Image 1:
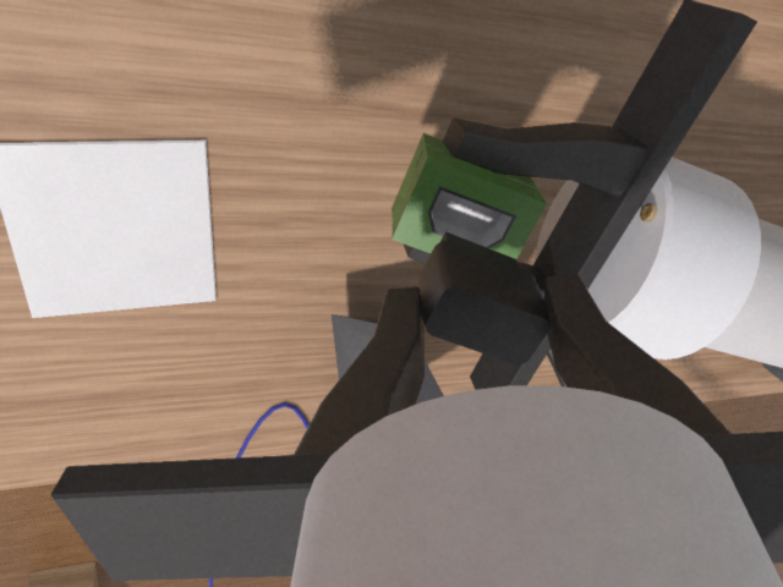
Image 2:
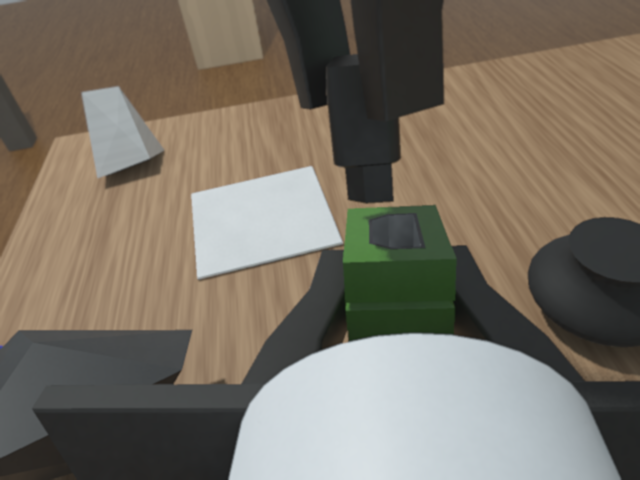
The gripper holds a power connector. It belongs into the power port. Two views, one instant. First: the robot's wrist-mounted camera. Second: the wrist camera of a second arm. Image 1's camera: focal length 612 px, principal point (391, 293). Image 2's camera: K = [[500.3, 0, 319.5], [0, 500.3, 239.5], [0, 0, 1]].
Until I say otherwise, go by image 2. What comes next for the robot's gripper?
Shift the power connector 5 mm right and 2 mm away from the camera. Then slide it straight in.
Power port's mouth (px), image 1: (468, 222)
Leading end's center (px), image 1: (471, 261)
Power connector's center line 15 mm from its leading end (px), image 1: (479, 294)
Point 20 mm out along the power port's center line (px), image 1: (478, 257)
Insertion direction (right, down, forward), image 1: [0.00, -0.49, 0.87]
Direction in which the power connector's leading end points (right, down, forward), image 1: [0.00, -0.53, 0.85]
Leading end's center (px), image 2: (371, 188)
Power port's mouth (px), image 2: (394, 230)
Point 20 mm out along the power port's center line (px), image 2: (393, 145)
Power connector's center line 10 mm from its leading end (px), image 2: (367, 144)
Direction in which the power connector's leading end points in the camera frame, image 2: [0.11, 0.90, 0.41]
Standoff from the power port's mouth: 11 mm
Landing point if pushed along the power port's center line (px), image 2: (372, 234)
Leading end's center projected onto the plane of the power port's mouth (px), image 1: (466, 242)
